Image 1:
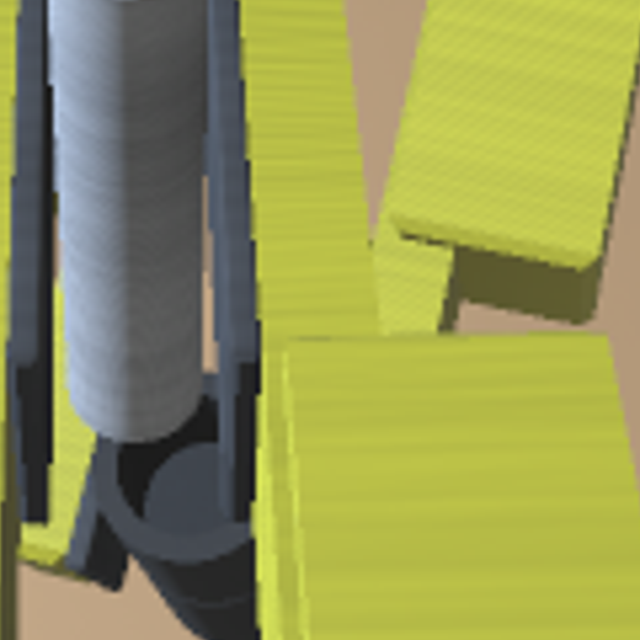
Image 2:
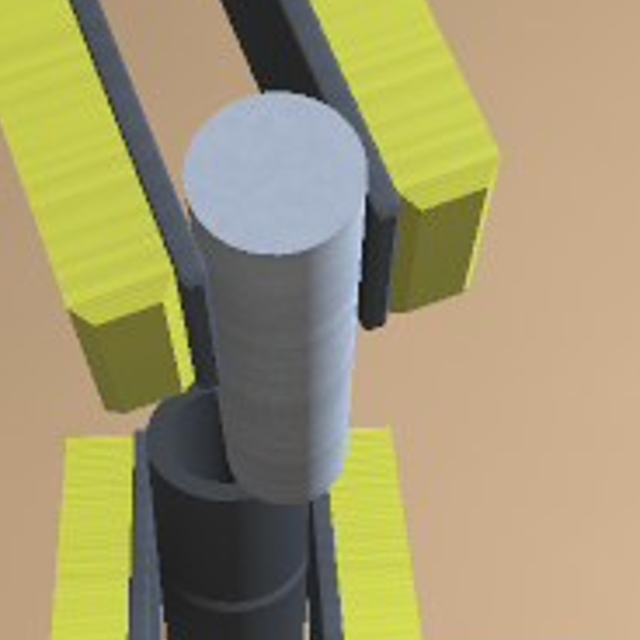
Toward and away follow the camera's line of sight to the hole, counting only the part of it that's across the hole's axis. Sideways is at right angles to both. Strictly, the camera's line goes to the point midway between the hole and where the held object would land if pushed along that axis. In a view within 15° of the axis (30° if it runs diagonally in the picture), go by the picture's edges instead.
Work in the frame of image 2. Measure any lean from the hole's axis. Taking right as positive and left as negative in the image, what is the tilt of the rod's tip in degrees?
2°
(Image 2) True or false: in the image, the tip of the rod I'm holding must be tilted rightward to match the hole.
False
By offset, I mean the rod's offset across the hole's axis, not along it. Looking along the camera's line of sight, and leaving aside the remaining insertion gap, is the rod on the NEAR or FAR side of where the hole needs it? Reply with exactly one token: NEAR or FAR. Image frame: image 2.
NEAR
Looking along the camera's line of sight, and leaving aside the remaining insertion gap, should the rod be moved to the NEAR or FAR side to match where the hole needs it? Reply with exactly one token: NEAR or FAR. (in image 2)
FAR
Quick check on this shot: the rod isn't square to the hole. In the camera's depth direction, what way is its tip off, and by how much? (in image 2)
Away from the camera, 21°
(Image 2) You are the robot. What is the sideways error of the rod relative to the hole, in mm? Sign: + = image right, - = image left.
+5 mm
